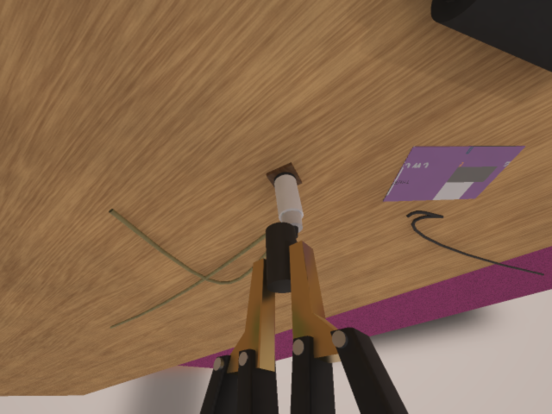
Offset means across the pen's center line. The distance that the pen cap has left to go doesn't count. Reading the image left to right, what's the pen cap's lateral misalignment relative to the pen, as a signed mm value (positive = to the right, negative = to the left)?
-7.4 mm
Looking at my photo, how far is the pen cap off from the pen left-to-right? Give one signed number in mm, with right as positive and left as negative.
-7.4 mm
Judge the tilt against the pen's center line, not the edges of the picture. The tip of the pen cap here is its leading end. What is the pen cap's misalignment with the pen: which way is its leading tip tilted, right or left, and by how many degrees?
Right, 3 degrees
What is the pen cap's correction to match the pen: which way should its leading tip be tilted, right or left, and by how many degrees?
Left, 3 degrees
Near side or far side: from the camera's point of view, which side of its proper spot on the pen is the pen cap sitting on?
Near side
